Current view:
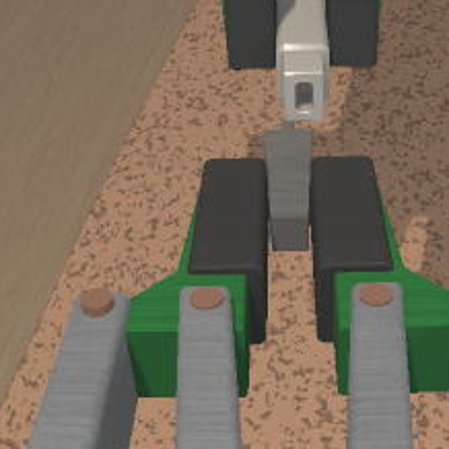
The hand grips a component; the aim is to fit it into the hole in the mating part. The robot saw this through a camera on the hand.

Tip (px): (287, 132)
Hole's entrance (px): (304, 97)
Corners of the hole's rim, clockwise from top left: (295, 83), (312, 83), (312, 111), (295, 112)
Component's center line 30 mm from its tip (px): (289, 210)
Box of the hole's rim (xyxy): [295, 83, 312, 112]
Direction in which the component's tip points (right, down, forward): [-0.02, -0.55, 0.84]
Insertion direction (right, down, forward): [-0.01, -0.60, 0.80]
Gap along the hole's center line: 5 mm
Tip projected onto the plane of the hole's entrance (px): (287, 121)
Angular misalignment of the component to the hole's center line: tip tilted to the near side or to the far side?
Far side
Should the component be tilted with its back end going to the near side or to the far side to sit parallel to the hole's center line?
Far side
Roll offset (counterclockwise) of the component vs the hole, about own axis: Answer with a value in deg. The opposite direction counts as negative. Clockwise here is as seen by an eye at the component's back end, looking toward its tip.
-0.5
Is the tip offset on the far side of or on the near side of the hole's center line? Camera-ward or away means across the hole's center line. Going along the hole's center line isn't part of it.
Far side
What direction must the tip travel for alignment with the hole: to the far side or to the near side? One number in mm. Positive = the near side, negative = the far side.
6
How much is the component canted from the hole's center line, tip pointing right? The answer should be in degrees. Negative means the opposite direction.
-0.5
